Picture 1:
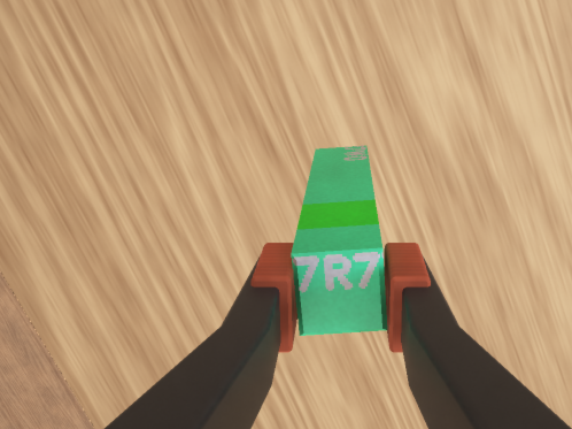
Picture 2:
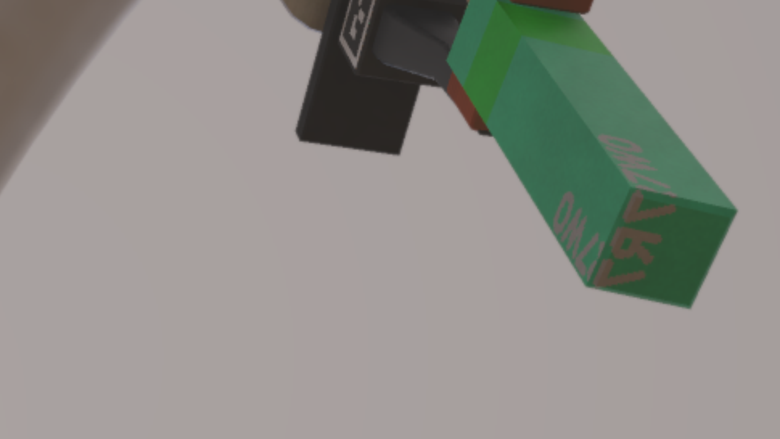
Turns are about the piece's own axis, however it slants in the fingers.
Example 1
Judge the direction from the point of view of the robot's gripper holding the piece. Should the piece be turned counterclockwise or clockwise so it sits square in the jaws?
Clockwise

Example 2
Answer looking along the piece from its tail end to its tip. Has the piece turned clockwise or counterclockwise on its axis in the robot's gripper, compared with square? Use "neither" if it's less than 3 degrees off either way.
Counterclockwise
